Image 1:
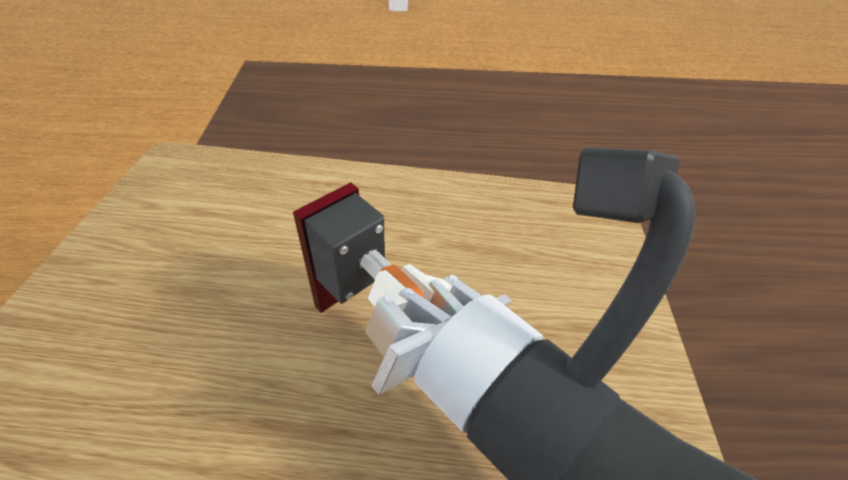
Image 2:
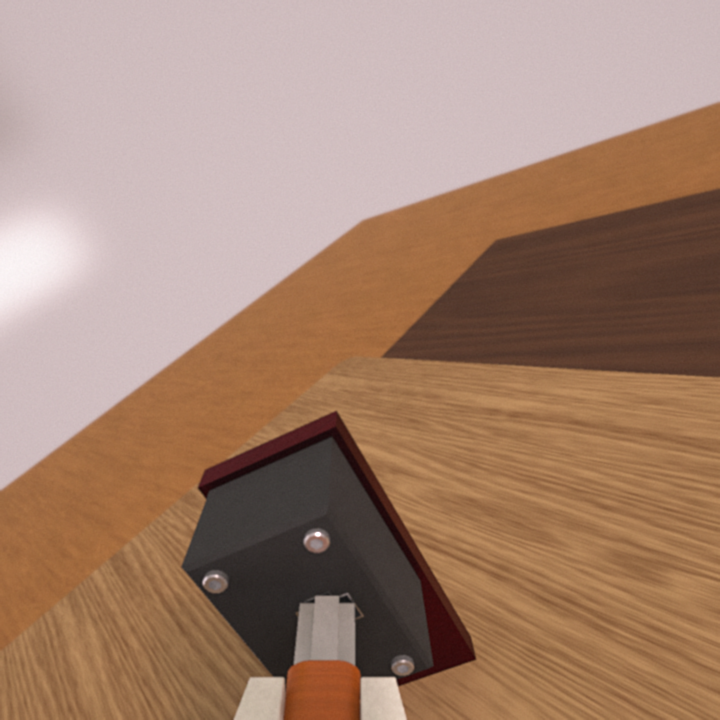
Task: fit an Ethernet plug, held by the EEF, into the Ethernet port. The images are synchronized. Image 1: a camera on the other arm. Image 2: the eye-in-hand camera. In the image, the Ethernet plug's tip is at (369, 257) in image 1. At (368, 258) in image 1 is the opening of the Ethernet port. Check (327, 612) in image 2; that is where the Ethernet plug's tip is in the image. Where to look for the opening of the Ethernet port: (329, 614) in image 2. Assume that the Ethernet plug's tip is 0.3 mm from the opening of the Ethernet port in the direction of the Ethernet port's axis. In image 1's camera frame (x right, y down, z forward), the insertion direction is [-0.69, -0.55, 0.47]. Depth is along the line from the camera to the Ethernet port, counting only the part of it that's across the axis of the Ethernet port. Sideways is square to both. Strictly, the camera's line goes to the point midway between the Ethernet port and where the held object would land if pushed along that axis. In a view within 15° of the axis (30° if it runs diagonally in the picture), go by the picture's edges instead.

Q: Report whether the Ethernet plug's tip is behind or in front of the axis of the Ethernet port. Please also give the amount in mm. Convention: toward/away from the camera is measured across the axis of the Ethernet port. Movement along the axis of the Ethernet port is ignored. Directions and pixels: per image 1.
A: 0.9 mm in front
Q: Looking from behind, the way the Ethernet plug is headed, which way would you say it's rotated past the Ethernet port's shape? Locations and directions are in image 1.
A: Clockwise.
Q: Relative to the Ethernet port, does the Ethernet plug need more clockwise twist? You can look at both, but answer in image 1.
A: No.
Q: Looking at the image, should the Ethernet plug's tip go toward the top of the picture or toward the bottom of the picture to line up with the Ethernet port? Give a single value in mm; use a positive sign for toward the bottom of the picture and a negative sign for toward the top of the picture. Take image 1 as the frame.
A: 0.4
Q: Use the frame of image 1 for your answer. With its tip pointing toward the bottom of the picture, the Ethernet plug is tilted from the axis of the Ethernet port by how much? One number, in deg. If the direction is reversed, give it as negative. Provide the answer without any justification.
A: -3
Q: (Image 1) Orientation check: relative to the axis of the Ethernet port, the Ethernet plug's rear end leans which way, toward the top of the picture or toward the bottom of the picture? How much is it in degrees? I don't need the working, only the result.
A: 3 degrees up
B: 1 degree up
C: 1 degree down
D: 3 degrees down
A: D
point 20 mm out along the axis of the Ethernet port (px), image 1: (391, 278)
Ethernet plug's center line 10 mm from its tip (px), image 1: (379, 268)
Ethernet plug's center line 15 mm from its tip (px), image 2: (324, 681)
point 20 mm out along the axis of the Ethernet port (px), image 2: (326, 706)
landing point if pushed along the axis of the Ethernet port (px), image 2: (327, 611)
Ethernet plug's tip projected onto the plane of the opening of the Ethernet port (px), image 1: (368, 257)
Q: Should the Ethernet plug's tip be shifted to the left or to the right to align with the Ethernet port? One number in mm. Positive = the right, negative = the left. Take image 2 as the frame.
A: 0.5
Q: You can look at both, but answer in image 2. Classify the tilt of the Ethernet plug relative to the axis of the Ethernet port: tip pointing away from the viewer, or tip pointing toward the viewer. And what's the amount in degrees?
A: 3 degrees toward
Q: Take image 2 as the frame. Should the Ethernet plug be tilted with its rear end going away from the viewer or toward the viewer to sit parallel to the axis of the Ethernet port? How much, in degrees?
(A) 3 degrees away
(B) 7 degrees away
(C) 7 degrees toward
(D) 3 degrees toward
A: D
